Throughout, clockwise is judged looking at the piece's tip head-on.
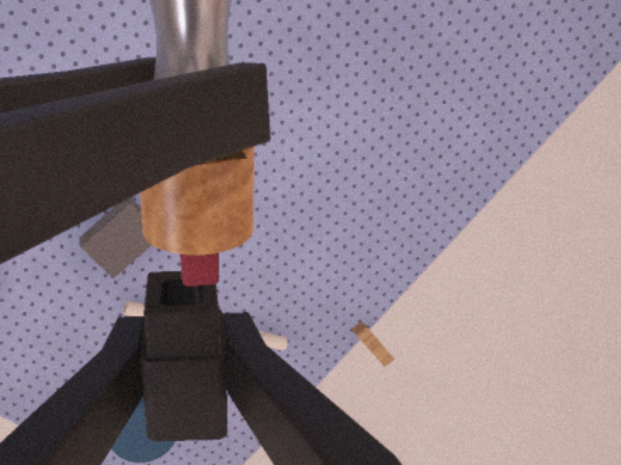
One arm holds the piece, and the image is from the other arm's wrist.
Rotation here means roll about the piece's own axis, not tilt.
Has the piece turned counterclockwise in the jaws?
yes

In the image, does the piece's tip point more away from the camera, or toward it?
away
